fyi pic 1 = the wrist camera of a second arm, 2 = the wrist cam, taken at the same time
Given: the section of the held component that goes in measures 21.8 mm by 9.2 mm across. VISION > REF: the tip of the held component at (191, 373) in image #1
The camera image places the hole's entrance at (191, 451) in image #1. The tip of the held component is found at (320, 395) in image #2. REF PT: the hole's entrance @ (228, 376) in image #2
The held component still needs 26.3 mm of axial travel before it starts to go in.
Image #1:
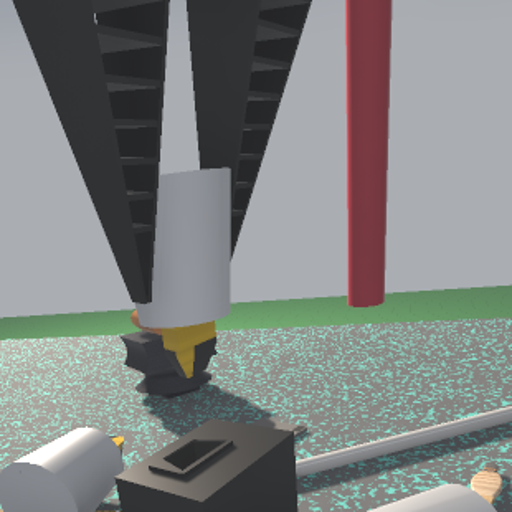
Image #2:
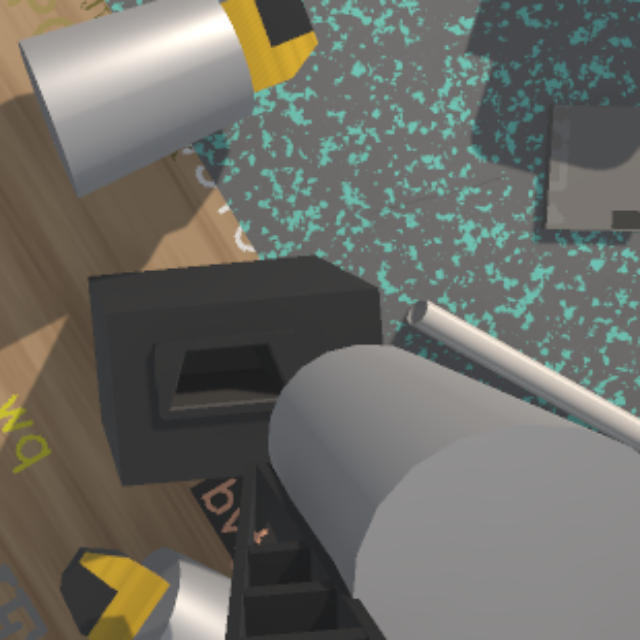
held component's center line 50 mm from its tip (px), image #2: (464, 531)
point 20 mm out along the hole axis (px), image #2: (256, 409)

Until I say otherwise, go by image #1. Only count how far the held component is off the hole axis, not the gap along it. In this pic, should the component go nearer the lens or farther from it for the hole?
Nearer
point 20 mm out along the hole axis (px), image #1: (184, 400)
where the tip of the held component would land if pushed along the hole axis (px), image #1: (200, 439)

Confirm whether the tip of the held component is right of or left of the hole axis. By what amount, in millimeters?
right, 3.7 mm

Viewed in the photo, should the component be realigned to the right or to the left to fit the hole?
Left
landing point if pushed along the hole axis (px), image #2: (276, 353)
